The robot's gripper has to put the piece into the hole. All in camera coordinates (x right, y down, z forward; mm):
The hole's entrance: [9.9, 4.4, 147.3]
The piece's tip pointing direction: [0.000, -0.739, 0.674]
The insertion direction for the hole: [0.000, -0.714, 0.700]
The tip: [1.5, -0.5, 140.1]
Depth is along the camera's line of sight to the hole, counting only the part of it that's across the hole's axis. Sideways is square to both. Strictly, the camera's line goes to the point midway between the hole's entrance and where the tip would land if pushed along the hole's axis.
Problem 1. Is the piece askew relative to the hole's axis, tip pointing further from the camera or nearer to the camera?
Nearer

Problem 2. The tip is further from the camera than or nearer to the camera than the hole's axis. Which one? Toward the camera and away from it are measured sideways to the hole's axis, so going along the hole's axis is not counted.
Nearer

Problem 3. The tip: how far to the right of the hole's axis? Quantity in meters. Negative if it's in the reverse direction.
-0.008

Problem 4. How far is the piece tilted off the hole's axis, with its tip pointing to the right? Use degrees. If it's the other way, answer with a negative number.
0
